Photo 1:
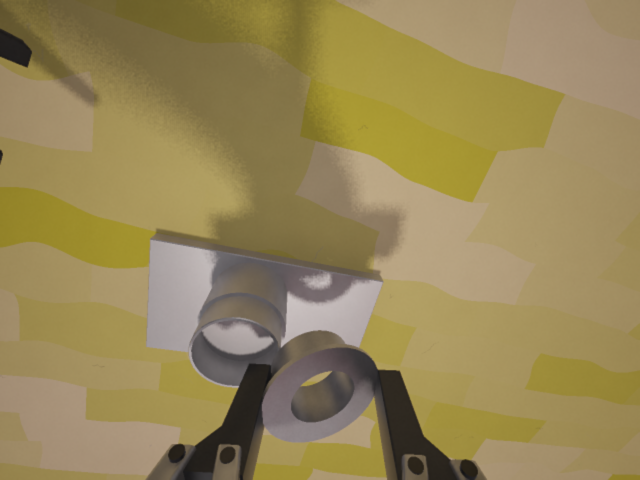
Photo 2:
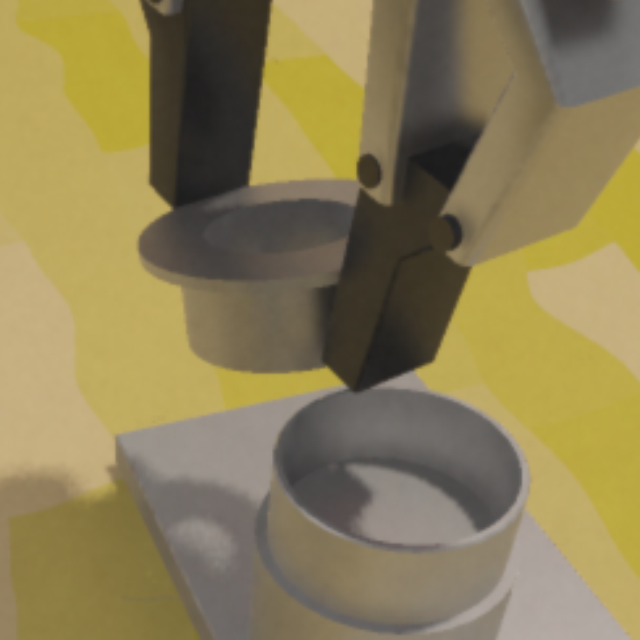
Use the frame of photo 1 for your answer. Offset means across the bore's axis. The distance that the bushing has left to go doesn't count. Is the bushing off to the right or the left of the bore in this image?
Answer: The right

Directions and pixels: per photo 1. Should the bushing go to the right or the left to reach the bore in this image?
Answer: The left

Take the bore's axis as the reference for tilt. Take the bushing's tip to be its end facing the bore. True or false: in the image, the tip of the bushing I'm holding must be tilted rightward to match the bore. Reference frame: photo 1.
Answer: True
